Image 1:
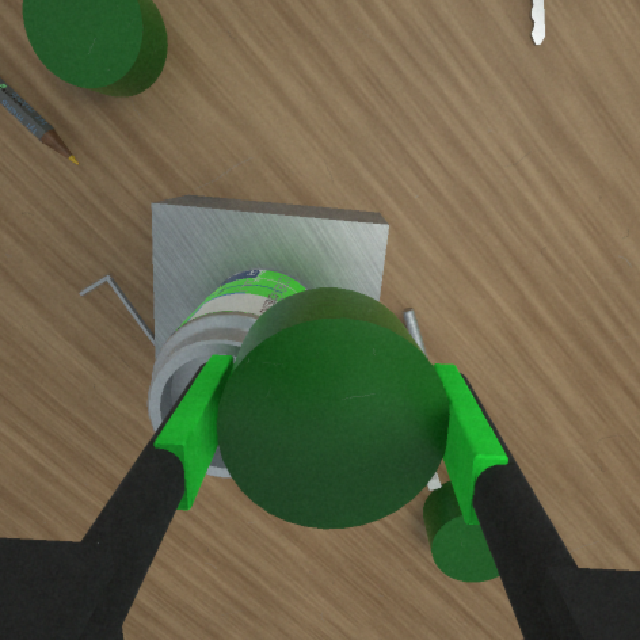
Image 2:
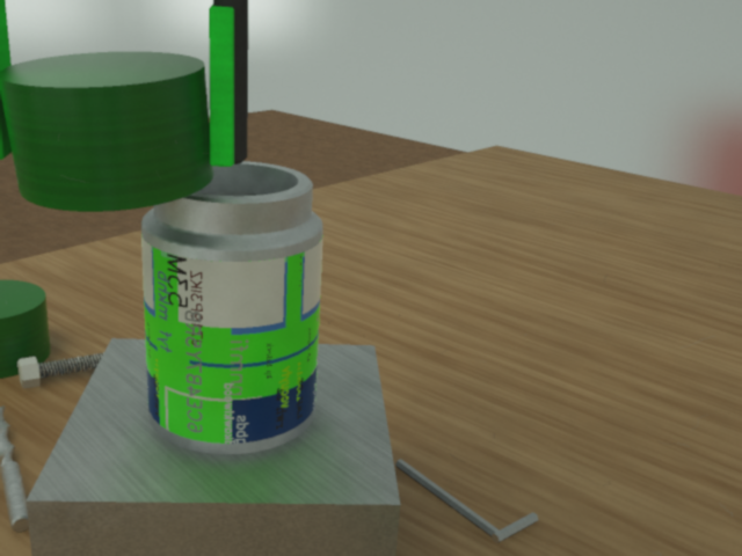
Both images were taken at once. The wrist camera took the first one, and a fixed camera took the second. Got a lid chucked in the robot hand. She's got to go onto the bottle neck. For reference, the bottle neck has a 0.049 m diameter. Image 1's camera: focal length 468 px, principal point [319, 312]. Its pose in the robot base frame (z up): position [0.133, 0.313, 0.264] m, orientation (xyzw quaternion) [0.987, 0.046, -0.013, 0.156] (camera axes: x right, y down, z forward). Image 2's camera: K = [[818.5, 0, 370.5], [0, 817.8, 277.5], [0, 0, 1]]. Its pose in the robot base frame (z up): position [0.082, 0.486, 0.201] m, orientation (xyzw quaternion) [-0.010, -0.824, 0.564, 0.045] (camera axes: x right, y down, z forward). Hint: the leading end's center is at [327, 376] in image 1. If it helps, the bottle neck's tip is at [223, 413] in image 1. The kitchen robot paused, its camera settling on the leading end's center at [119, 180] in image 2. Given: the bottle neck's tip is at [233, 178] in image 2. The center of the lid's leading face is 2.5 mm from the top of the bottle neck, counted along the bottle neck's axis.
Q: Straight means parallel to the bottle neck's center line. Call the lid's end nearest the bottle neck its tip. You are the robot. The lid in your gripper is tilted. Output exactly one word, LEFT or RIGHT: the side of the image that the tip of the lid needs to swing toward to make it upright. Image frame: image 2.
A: LEFT
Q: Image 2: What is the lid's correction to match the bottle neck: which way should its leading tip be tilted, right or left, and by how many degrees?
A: Left, 4 degrees
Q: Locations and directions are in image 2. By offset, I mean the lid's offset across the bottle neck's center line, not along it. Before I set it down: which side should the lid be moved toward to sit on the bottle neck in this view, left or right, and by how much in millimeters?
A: Right, 33.3 millimeters
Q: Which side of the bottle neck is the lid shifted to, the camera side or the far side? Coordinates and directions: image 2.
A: The camera side, 12.6 mm.
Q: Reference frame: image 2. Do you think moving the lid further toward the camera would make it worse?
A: Yes
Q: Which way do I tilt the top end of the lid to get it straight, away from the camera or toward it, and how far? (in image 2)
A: Away from the camera, 3 degrees
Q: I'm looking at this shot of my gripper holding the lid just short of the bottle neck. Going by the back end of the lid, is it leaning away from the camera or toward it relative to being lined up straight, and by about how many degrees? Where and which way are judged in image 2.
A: Toward the camera, 3°
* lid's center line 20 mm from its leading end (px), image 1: [331, 406]
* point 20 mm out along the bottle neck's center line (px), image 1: [206, 451]
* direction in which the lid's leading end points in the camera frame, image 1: [-0.03, -0.26, 0.97]
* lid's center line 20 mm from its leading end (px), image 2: [110, 111]
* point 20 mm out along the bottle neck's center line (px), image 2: [234, 114]
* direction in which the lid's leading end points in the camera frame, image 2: [0.00, 0.91, 0.42]
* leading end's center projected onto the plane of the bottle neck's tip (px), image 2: [119, 188]
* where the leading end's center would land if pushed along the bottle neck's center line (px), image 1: [327, 372]
